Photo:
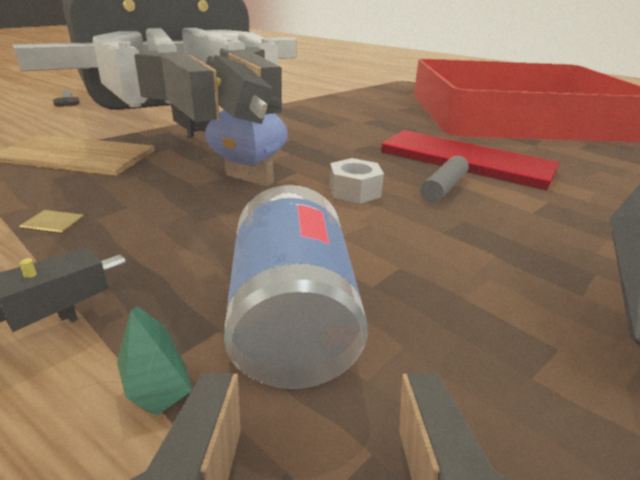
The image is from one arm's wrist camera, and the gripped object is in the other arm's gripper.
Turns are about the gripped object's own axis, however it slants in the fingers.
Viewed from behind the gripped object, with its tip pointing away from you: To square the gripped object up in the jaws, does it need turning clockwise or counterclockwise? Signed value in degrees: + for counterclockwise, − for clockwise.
-19

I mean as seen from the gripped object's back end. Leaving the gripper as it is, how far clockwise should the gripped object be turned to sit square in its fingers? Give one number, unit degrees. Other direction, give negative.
19

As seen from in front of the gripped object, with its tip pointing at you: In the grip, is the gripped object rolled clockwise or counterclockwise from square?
clockwise

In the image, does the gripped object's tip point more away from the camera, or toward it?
toward
